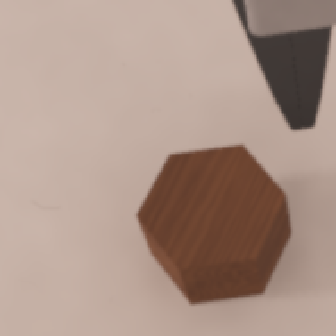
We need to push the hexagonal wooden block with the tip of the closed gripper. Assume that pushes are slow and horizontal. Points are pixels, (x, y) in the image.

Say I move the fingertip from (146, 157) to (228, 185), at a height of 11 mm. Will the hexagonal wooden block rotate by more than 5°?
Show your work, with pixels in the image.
In the image, it goes mostly right.
The center of mass is at (216, 224). Projected to the push's height, it's at (219, 234).
The push's line passes above the center of mass.
Pushing right, above the center of mass, turns it clockwise.
Answer: Yes.
